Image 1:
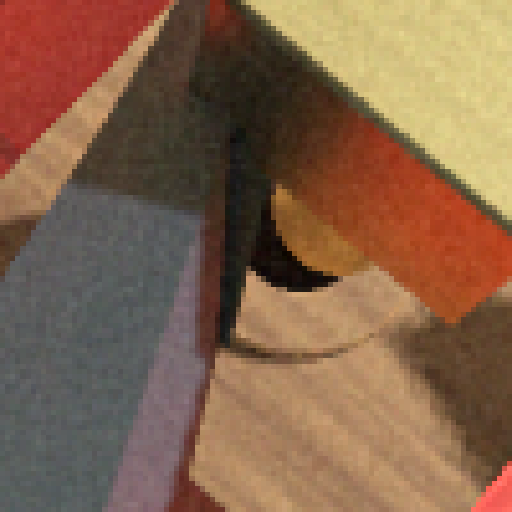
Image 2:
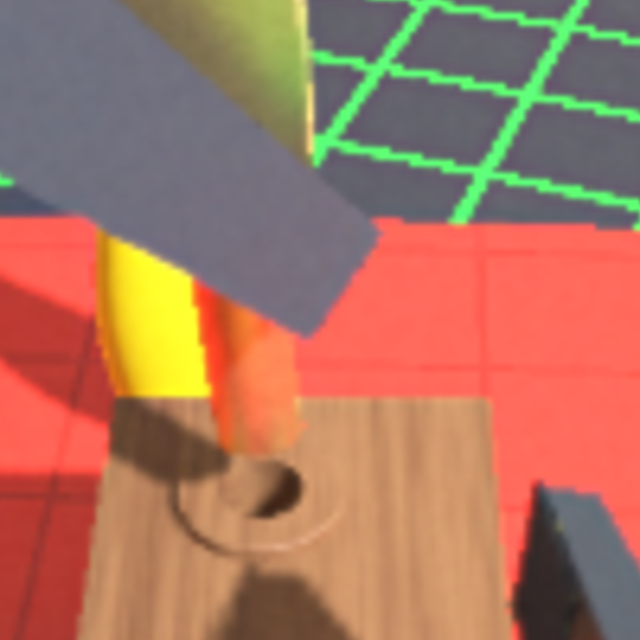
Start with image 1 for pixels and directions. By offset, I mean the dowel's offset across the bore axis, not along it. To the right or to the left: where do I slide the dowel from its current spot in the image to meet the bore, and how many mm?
To the left, 2 mm

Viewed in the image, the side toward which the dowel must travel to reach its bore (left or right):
Left

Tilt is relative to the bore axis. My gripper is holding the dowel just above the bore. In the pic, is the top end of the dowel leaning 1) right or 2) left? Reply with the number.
2

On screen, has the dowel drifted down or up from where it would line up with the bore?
Down

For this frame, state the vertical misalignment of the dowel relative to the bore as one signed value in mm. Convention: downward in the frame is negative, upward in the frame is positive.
-1 mm

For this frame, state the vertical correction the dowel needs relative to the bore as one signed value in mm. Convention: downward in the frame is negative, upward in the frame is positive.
+1 mm

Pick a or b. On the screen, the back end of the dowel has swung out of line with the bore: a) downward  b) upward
a

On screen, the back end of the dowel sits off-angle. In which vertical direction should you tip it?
Up

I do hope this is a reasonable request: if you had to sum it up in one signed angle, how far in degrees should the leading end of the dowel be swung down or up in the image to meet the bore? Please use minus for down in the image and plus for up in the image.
-3.6°
